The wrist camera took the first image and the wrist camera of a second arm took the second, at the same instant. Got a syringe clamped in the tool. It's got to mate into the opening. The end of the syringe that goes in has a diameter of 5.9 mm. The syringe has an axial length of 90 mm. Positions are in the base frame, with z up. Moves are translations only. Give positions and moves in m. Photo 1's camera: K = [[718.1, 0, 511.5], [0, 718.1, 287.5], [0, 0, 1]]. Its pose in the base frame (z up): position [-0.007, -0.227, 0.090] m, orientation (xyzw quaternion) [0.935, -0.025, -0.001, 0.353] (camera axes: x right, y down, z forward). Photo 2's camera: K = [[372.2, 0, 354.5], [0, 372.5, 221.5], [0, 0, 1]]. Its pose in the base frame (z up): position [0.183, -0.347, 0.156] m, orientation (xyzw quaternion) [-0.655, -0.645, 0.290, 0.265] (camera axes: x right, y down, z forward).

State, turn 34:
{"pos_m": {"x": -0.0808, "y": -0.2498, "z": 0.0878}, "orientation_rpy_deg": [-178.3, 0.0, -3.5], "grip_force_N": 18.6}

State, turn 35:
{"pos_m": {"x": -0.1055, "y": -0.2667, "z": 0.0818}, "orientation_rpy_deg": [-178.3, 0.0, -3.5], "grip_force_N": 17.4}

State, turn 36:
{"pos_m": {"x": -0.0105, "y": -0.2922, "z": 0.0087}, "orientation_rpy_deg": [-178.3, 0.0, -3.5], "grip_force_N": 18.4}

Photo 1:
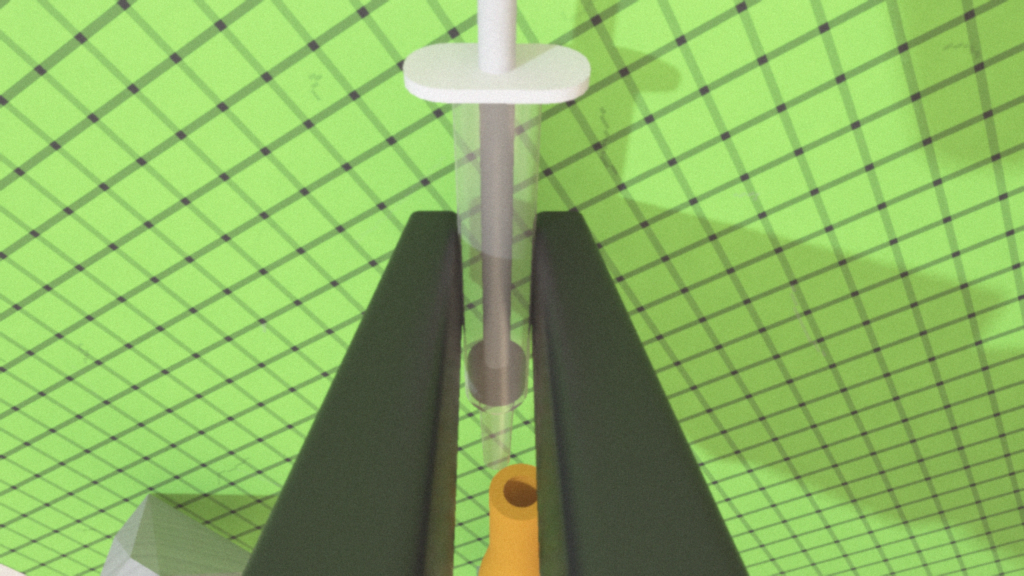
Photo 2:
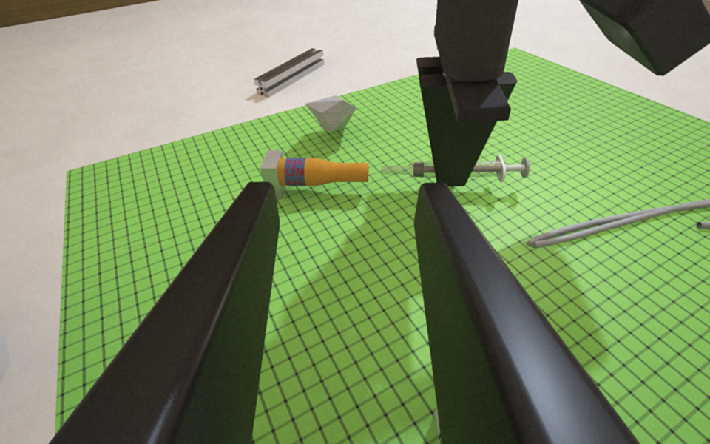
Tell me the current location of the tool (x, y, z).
{"x": -0.0105, "y": -0.2922, "z": 0.0087}
